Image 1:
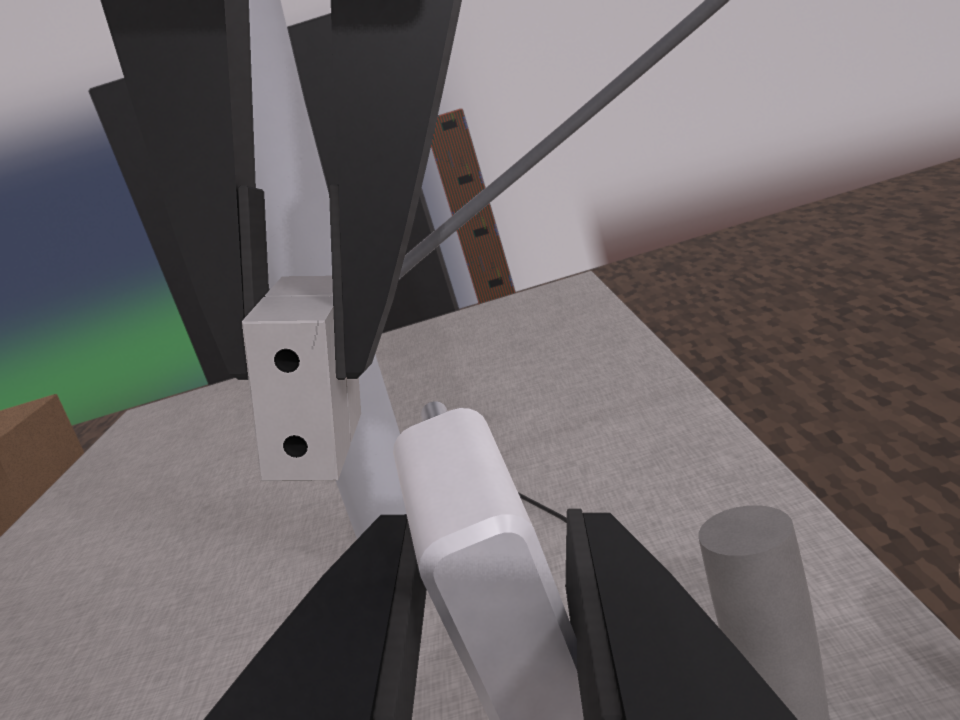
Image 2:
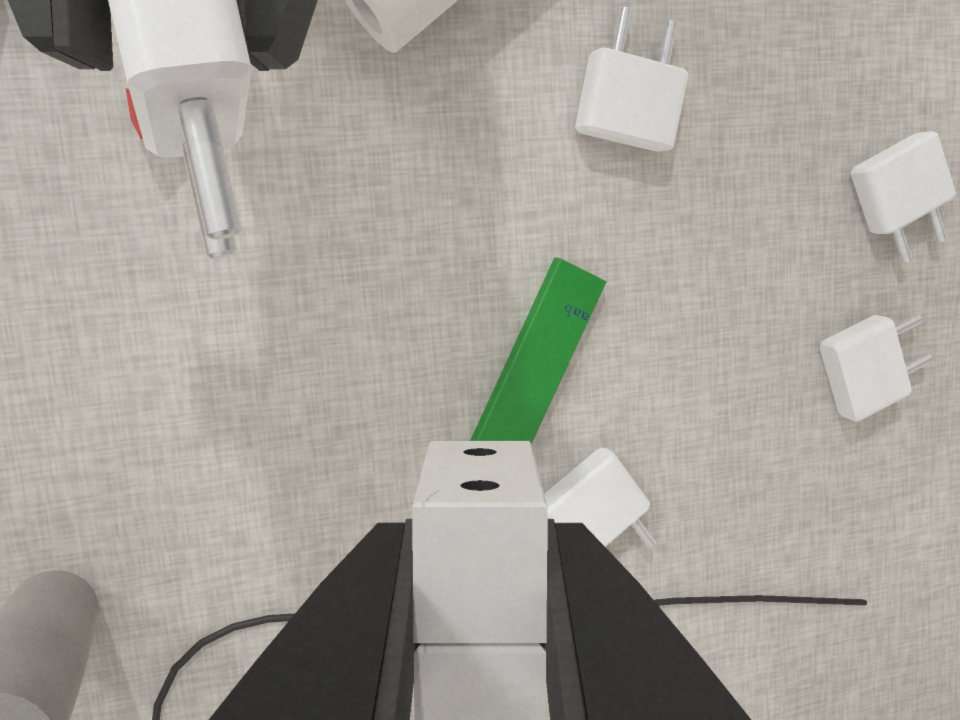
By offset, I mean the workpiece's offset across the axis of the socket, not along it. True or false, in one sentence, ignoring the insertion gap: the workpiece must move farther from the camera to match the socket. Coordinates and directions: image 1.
True, it must move farther from the camera.

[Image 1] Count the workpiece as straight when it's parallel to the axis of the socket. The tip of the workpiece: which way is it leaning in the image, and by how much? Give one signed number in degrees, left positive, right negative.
13°

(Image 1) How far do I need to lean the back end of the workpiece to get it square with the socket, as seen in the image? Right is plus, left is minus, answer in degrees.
-13°

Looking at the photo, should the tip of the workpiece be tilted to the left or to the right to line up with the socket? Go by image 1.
To the right.

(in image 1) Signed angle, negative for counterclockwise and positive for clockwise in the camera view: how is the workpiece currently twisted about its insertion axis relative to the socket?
-18°

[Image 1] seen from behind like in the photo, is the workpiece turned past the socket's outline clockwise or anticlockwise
anticlockwise

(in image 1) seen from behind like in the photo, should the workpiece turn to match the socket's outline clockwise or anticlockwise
clockwise

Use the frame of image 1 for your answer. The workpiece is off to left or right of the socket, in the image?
Right

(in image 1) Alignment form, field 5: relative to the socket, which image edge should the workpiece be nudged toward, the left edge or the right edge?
Left edge

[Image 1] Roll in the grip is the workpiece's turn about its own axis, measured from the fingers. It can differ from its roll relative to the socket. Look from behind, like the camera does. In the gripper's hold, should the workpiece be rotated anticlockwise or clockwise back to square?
It should be rotated clockwise by 18 degrees.
